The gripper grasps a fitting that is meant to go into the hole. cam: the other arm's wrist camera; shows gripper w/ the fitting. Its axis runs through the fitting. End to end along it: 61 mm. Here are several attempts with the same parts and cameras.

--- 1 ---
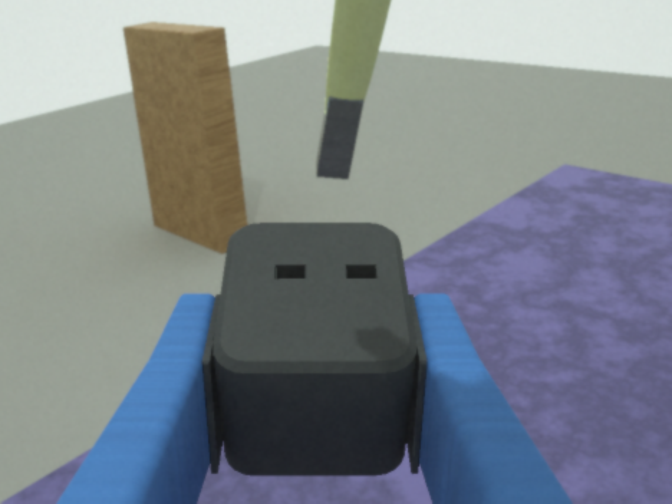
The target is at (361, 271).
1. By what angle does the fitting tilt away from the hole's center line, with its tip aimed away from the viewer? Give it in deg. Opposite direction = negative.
0
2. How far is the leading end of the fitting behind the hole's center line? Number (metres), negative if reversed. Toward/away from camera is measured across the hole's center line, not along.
-0.0052
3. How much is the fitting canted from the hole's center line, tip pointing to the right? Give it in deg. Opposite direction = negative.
-8
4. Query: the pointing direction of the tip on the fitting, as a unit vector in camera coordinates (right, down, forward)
[-0.13, 0.82, 0.56]

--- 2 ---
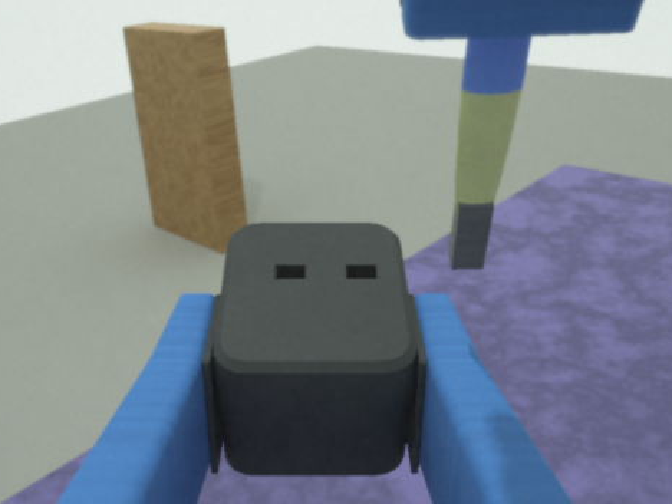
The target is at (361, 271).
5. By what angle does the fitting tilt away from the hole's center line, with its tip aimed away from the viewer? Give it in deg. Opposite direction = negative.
7
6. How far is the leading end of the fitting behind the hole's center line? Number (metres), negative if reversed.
-0.0078
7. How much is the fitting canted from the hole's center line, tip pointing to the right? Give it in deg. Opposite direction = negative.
1
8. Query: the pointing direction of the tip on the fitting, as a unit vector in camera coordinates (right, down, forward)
[0.04, 0.76, 0.65]

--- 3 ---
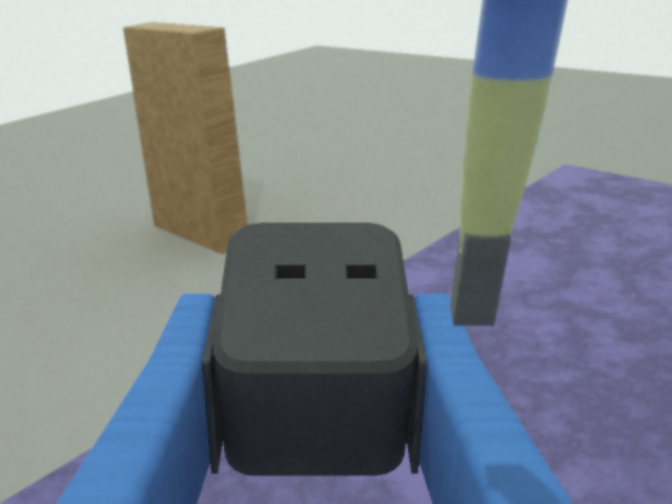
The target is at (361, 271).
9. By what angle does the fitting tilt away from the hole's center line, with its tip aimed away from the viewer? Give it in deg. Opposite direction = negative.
0
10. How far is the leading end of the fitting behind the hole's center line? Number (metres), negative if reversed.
-0.0284
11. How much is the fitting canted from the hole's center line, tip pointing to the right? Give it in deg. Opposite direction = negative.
0
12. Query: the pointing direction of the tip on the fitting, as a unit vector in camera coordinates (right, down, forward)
[0.00, 0.83, 0.55]

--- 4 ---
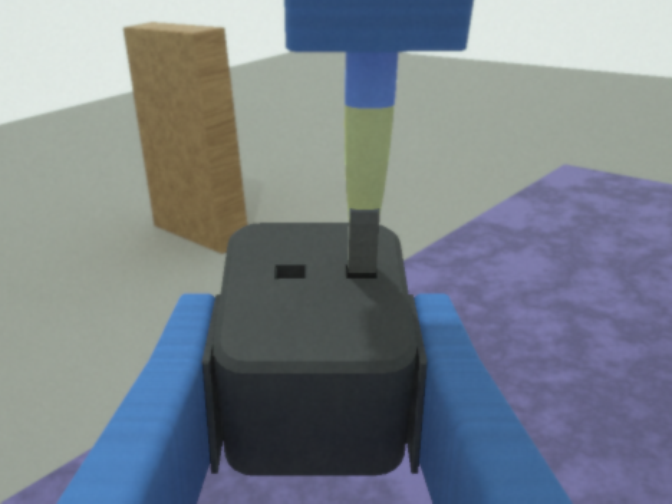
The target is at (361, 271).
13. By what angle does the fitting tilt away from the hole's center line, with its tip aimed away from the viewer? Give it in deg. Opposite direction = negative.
0
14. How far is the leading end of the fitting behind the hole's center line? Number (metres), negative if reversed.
0.0000
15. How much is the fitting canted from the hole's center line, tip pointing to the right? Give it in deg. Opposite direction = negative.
0
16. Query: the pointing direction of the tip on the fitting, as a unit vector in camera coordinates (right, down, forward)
[0.00, 0.83, 0.55]

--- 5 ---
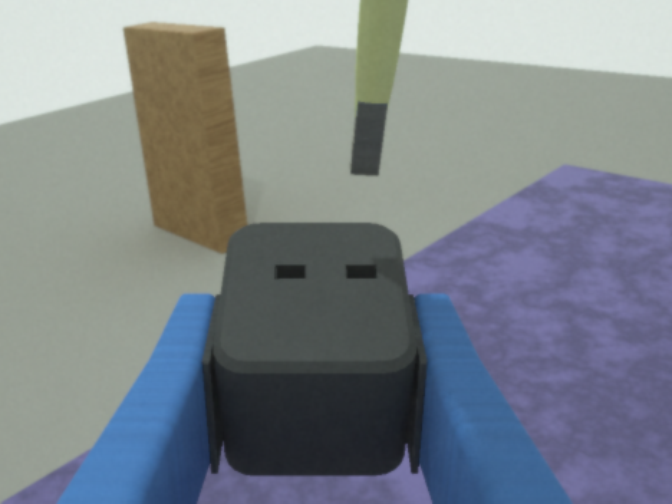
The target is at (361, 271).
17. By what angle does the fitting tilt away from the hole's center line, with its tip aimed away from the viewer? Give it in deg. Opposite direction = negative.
-5
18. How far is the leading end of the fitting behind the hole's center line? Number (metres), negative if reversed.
0.0074
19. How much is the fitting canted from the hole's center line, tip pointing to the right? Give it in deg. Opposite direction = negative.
-4
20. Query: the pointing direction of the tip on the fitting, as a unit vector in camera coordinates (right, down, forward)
[-0.07, 0.87, 0.48]
